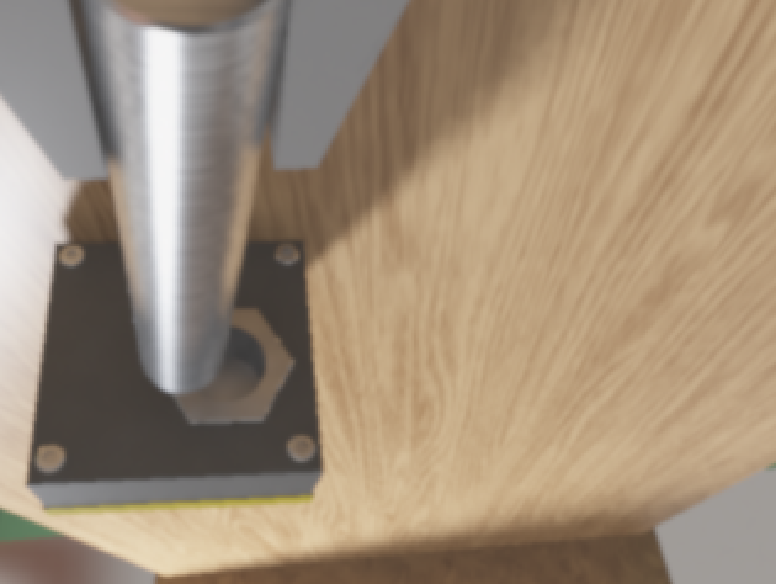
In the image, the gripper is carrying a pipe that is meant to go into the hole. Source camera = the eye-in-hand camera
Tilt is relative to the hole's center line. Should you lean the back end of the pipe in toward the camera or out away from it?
away
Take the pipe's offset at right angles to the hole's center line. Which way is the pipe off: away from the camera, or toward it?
toward
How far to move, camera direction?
5 mm away from the camera.
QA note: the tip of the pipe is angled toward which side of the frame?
Left
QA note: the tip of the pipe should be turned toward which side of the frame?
Right
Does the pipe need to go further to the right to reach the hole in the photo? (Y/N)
Y
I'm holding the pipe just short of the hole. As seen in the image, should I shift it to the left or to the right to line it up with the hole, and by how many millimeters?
To the right, 10 mm
